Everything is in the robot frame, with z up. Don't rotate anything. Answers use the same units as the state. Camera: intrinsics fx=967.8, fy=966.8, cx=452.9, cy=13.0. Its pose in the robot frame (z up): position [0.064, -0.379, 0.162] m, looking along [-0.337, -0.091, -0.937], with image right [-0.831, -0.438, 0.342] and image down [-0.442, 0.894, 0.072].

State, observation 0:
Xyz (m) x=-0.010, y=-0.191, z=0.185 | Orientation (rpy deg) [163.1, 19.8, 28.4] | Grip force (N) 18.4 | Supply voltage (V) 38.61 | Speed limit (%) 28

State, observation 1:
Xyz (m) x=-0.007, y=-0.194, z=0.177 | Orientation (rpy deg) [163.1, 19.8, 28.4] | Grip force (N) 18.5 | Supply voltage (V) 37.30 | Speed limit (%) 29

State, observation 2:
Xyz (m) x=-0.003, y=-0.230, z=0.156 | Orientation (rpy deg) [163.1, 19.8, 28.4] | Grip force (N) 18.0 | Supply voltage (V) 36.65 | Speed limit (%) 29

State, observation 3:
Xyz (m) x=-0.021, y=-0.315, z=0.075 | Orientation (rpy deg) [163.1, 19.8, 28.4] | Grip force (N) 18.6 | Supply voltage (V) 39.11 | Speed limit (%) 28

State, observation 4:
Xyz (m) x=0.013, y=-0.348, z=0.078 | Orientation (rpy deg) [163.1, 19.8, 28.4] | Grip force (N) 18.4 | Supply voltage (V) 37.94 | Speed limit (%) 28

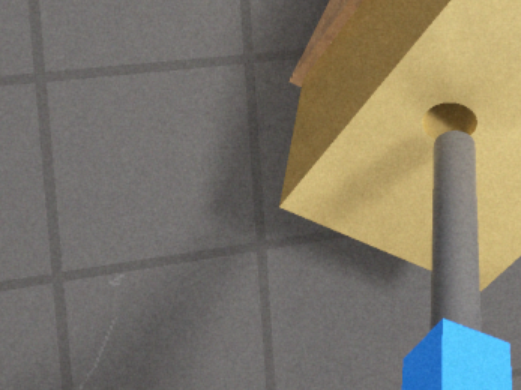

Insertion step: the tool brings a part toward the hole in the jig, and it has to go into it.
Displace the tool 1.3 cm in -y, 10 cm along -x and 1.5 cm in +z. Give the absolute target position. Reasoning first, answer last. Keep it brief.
Now at x=0.013, y=-0.348, z=0.078
Move by x=-0.100, y=-0.013, z=0.015
x: 0.013 - 0.100 = -0.087
y: -0.348 - 0.013 = -0.361
z: 0.078 + 0.015 = 0.093
So: x=-0.087, y=-0.361, z=0.093
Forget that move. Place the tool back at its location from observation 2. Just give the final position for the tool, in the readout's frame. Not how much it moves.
x=-0.003, y=-0.230, z=0.156
